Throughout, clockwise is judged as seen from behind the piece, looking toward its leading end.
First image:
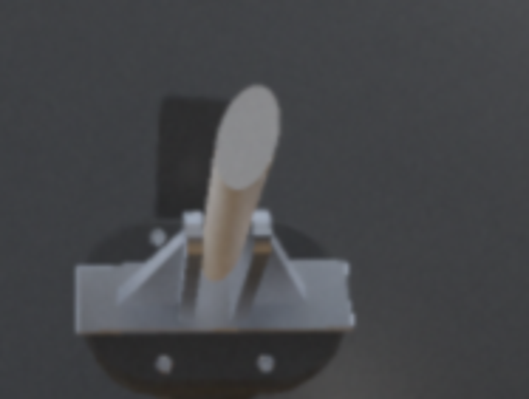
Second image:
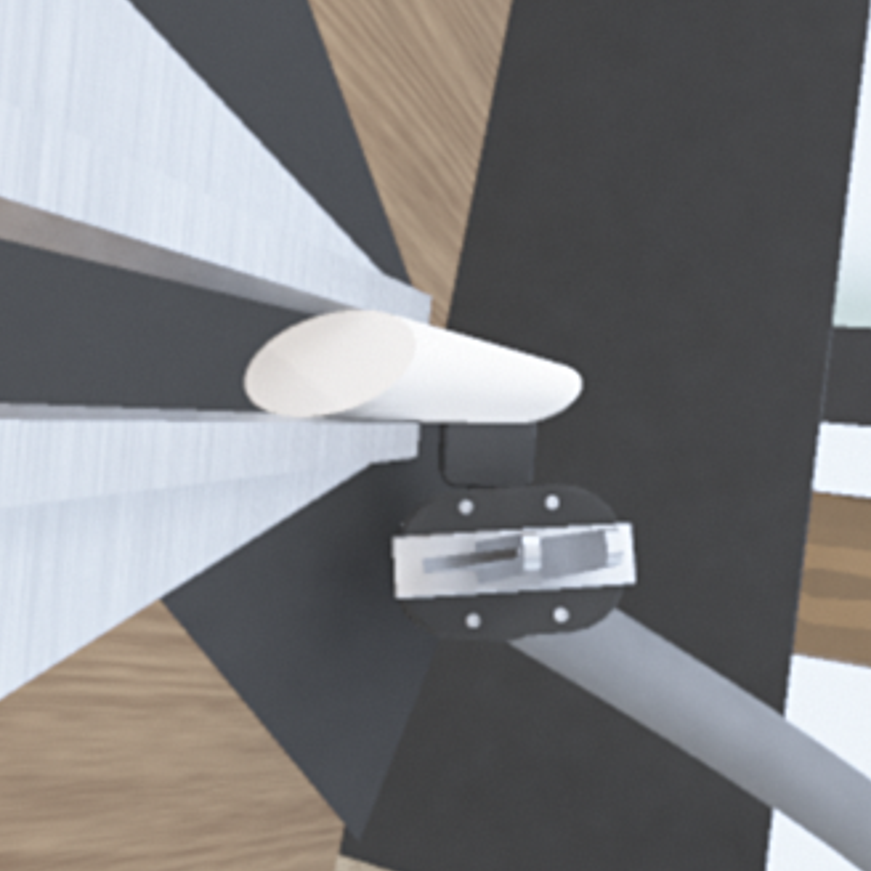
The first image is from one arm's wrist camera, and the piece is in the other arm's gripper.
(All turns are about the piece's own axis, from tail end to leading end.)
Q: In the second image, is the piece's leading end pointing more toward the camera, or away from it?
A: away
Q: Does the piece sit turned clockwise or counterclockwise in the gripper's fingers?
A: counterclockwise
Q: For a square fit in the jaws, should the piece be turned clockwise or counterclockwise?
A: clockwise
